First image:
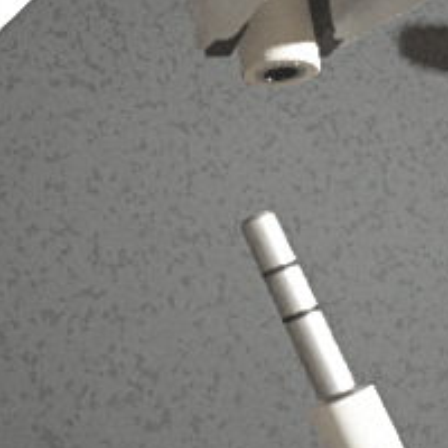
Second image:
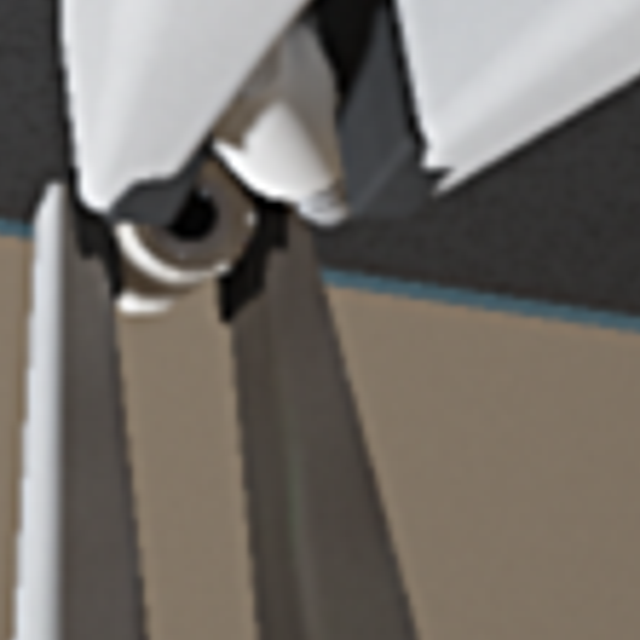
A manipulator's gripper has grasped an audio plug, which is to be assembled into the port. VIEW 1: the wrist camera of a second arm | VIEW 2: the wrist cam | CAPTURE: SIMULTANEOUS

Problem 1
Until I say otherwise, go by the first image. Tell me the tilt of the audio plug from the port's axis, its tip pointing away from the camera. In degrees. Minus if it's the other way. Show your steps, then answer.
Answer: If it were straight, the audio plug would be seen about 78° from end-on
It's seen about 84° from end-on
Its back end leans 84 - 78 = 6° away from the camera, so its tip points toward the camera
=> -6
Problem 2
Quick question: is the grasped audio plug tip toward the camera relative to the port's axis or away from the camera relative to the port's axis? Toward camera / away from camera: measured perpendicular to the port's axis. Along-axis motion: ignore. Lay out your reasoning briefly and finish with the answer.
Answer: The first image: tip at (254, 215), port at (280, 73)
The second image: tip at (328, 193), port at (189, 214)
Let g be the gap along the axis, d the offset away from the first image's camera, and s the offset to the right in the first image
s ≈ -8.2 mm
In the first image it looks 23.9 mm out along the axis: 0.93 g + 0.37 d + 0.01 s = 23.9
In the second image it looks 7.8 mm across the axis (down is positive): -0.92 d - 0.4 s = 7.8
Solving: g = 27.7 mm, d = -4.9 mm
=> toward
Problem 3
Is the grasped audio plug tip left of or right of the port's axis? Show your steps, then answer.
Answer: Tip at (254, 215), port at (280, 73)
Gap along the axis ≈ 27.8 mm
Pushed straight in, it lands at (236, 68)
Its miss has a component of 43.6 px left
Scale that way ≈ 5.35 px/mm
Offset = 43.6 / 5.35 = 8.1 mm
=> left
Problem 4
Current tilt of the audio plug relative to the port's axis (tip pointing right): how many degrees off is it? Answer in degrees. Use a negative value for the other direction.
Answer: -18
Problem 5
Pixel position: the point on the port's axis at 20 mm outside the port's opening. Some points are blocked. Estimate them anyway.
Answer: (296, 175)
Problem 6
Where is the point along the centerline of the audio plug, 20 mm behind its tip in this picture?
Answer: (309, 332)
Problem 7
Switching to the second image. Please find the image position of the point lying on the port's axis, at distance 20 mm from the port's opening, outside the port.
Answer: (221, 185)
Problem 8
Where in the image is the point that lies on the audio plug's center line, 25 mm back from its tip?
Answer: (298, 147)
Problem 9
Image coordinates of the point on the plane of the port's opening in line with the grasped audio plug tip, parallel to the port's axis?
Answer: (270, 233)
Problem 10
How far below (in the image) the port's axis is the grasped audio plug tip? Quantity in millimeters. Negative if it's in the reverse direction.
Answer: 2.3
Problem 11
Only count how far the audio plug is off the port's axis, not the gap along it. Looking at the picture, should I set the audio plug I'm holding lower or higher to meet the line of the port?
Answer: higher
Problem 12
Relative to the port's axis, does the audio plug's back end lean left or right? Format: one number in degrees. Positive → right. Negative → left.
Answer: -19
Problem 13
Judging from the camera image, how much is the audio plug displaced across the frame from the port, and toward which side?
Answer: 9.3 mm toward the right
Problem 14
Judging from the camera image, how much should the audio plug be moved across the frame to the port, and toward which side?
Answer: 9.3 mm toward the left
